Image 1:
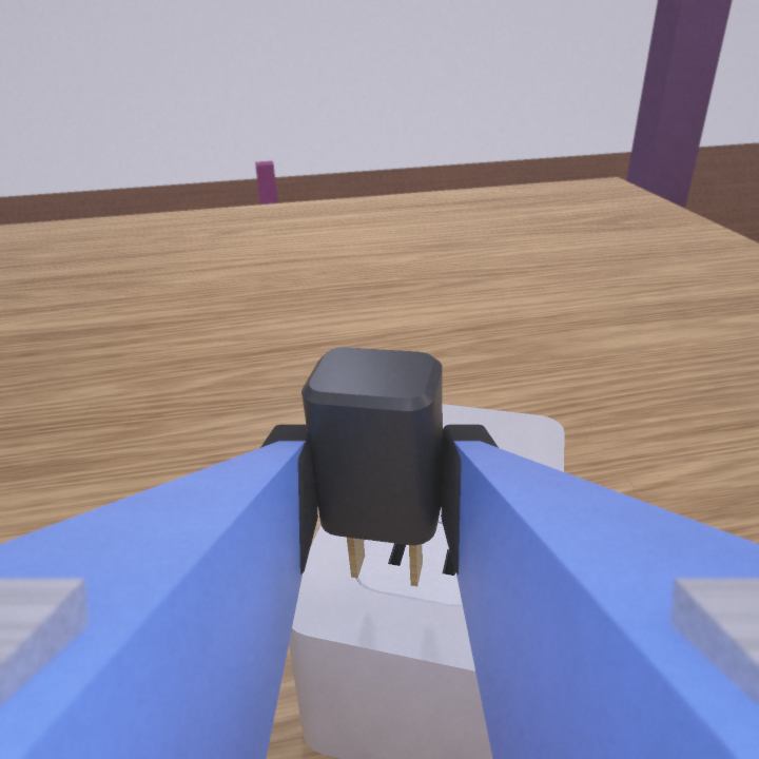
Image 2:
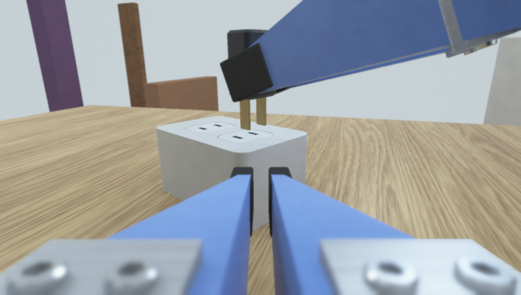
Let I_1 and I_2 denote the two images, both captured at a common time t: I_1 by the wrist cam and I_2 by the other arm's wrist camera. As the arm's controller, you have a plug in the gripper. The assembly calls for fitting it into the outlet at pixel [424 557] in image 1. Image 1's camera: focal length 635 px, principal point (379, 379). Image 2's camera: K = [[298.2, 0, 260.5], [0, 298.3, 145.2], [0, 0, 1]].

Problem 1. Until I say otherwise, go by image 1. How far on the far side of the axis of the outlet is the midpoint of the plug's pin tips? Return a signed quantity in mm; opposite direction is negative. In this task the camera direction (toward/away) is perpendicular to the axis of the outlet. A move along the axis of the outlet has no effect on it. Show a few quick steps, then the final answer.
Image 1: tip at (387, 571), outlet at (424, 557)
Image 2: tip at (253, 127), outlet at (245, 135)
Let g be the gap along the axis, d the offset away from image 1's camera, and s the offset to the right in image 1
s ≈ -8.2 mm
In image 1 it looks -3.1 mm out along the axis: 0.68 g + 0.73 d + 0.03 s = -3.1
In image 2 it looks 4.4 mm out along the axis: 0.97 g + 0.14 d + 0.2 s = 4.4
Solving: g = 7.8 mm, d = -11.2 mm
Answer: -11.2
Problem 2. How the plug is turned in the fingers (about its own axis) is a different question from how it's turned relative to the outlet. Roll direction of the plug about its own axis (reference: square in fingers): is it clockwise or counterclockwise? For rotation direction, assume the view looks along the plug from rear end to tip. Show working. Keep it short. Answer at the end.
Across its tip, its midline runs from (355, 566) to (420, 575)
Square in the fingers, that would run from (353, 572) to (420, 570)
So it's rolled about 13° clockwise
Answer: clockwise
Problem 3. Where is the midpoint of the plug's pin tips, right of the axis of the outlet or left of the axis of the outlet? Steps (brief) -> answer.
Tip at (387, 571), outlet at (424, 557)
Gap along the axis ≈ 7.8 mm
Pushed straight in, it lands at (387, 596)
Its miss has a component of 36.2 px left
Scale that way ≈ 4.42 px/mm
Offset = 36.2 / 4.42 = 8.2 mm
Answer: left
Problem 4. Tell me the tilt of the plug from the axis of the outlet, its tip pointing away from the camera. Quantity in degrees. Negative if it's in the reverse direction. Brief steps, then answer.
If it were straight, the plug would be seen about 42° from end-on
It's seen about 41° from end-on
Its rear end leans 42 - 41 = 1° towards the camera, so its tip points away from the camera
Answer: 1
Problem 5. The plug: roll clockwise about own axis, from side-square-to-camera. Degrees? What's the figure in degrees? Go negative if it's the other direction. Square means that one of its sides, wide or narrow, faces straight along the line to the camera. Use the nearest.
15
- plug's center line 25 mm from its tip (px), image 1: (380, 482)
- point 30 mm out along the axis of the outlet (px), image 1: (425, 455)
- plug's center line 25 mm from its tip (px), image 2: (252, 81)
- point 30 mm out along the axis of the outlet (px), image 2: (244, 84)
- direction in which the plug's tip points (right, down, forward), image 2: [0.01, 0.95, 0.31]
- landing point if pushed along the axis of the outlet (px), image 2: (253, 140)
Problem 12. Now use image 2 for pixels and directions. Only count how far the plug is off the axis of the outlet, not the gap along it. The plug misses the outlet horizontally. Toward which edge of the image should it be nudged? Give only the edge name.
left
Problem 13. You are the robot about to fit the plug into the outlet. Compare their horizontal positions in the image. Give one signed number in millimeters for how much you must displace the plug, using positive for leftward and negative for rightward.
+4.8 mm
